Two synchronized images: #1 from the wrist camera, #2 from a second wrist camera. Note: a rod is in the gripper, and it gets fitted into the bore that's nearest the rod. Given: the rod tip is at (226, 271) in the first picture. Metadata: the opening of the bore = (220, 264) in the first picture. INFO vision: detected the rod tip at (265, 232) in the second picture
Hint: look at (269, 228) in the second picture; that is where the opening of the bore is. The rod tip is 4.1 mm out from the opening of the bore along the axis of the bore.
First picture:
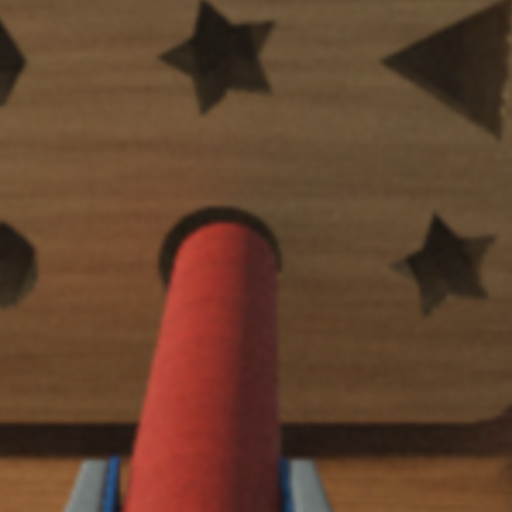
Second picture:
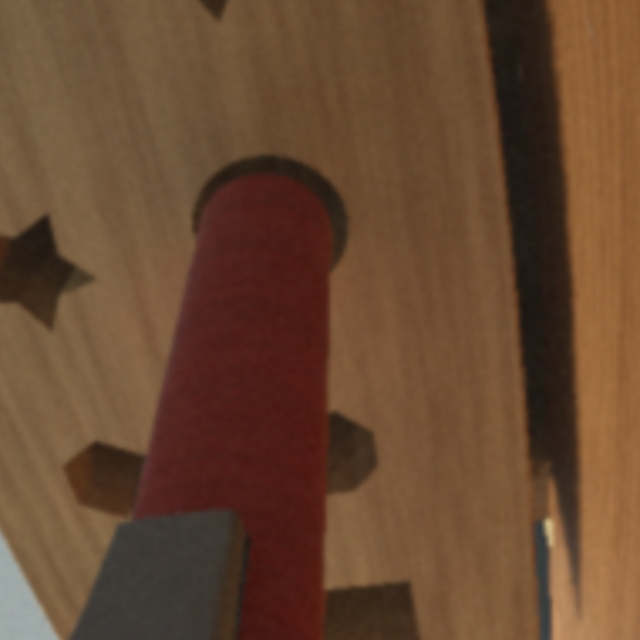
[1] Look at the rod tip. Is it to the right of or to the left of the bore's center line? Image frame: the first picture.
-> right
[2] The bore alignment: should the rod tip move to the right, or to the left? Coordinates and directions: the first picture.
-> left
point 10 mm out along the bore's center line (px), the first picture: (221, 282)
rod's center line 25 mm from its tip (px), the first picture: (221, 323)
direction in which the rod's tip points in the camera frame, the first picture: [0.06, -0.52, 0.85]
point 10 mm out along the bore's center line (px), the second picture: (264, 255)
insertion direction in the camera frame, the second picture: [0.05, -0.64, 0.77]
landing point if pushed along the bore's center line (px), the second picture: (268, 221)
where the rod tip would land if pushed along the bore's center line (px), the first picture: (225, 263)
